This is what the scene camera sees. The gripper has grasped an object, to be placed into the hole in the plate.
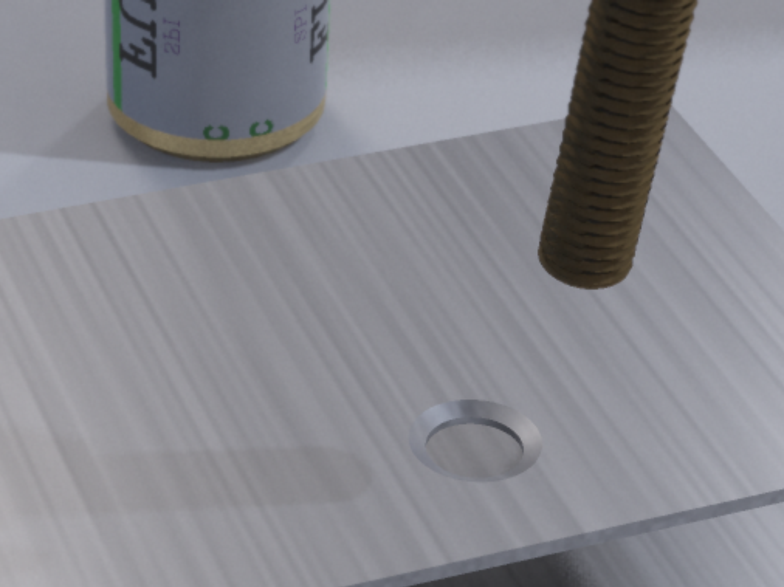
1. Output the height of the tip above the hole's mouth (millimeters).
23
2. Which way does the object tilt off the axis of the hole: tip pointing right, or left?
Left
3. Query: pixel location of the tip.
(583, 260)
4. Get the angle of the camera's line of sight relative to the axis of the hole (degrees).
52.2
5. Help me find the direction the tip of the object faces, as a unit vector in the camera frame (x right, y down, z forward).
[-0.08, 0.67, 0.73]
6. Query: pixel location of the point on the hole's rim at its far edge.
(478, 410)
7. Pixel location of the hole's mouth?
(475, 440)
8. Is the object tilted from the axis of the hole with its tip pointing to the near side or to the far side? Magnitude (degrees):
5.4 deg to the far side
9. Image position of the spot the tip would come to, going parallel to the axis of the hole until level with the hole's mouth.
(557, 483)
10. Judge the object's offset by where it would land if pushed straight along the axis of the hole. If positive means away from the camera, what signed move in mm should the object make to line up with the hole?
+5 mm
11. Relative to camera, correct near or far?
Far
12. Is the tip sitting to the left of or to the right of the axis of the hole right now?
Right
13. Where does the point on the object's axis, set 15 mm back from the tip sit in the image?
(618, 112)
